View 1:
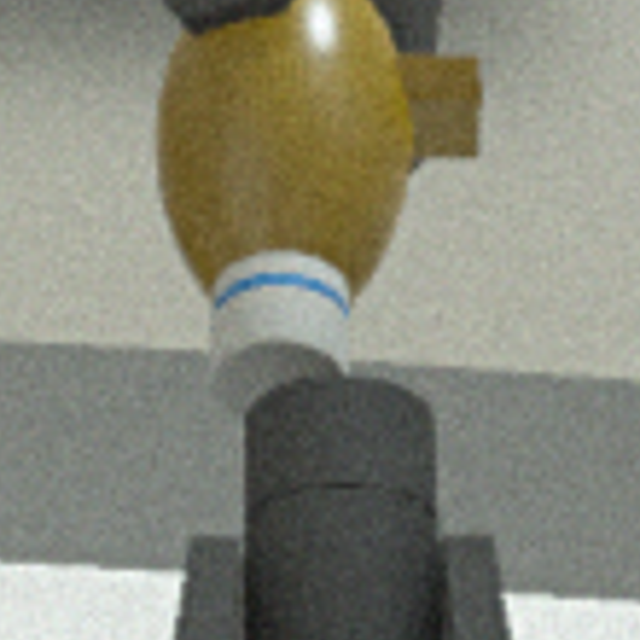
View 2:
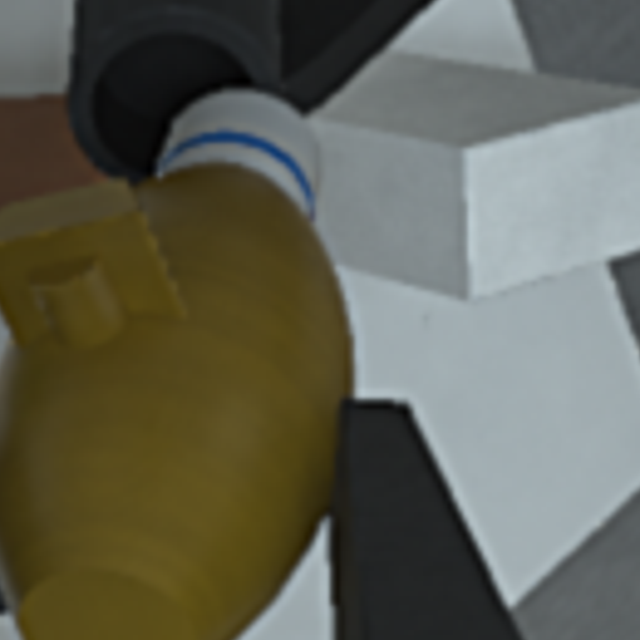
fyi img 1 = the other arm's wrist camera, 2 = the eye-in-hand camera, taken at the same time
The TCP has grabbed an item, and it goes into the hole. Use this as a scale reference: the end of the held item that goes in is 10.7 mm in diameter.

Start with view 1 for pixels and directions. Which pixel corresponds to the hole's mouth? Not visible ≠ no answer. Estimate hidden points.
(339, 417)

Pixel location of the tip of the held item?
(279, 384)

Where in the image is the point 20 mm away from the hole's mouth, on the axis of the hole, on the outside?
(336, 199)

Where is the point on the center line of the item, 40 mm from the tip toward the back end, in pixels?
(285, 32)

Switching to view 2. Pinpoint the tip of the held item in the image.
(245, 155)

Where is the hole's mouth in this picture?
(174, 108)

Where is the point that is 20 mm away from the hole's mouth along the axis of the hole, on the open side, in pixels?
(171, 274)

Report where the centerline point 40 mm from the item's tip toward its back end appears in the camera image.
(130, 558)

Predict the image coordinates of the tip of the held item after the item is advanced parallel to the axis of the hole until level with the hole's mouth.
(245, 147)

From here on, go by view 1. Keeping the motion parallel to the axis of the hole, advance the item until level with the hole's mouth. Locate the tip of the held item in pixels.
(279, 396)

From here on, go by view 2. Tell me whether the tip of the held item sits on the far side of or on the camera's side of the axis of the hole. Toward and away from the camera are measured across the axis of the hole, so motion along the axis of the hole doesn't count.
Far side

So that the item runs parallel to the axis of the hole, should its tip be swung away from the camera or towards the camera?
Away

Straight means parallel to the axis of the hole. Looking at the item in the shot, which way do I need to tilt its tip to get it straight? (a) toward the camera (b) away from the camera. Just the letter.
b

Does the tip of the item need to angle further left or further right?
Further left

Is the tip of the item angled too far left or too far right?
Too far right

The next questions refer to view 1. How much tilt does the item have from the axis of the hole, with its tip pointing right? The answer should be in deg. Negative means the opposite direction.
-1

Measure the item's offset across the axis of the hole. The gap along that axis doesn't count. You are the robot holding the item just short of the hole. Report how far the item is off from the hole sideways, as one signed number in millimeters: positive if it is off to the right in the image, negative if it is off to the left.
-4.6 mm

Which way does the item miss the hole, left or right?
left
